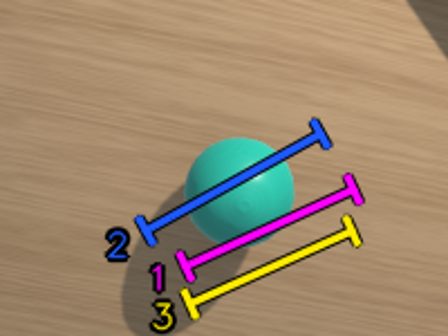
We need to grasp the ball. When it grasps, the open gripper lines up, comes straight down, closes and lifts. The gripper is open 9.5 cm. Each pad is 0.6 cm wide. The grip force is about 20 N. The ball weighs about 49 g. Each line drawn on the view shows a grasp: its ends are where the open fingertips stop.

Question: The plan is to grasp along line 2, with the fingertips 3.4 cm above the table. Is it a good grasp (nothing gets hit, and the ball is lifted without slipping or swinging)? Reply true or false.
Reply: true
